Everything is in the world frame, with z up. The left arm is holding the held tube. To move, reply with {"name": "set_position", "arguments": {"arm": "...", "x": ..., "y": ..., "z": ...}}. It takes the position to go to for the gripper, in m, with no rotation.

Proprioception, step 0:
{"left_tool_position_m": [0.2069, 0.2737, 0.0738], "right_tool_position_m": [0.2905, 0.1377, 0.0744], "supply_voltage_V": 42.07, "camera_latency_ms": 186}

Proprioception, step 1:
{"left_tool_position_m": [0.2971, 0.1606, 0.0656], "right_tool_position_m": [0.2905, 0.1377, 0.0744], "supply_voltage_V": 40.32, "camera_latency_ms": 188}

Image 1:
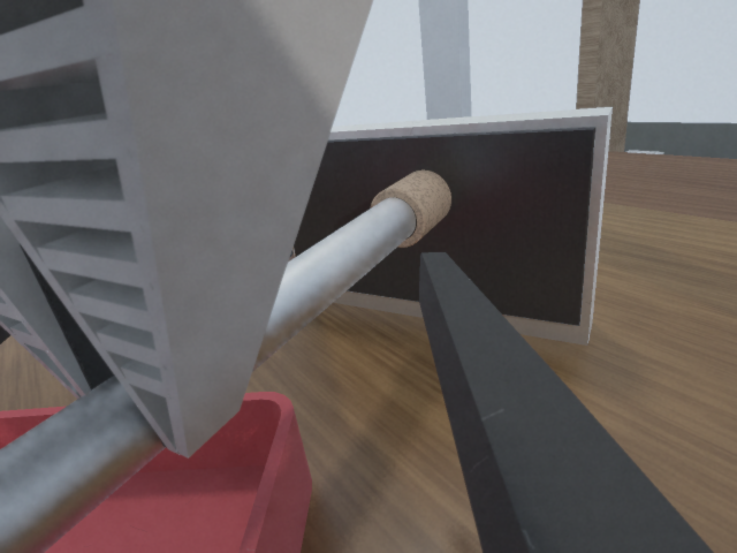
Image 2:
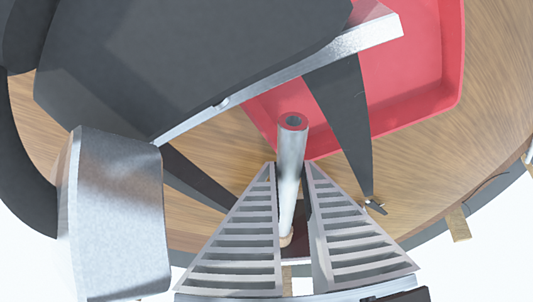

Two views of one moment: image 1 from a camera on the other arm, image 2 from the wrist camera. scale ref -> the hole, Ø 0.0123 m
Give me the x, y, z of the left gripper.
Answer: [0.2971, 0.1606, 0.0656]
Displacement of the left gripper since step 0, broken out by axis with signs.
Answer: [0.0902, -0.1131, -0.0082]
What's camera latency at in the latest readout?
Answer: 188 ms
